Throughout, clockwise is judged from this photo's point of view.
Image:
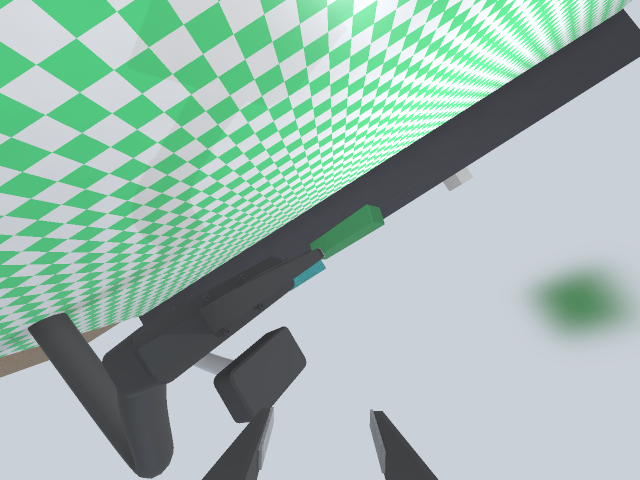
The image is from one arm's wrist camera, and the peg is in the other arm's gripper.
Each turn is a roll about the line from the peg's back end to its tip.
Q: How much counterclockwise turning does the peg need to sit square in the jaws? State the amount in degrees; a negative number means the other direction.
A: 28
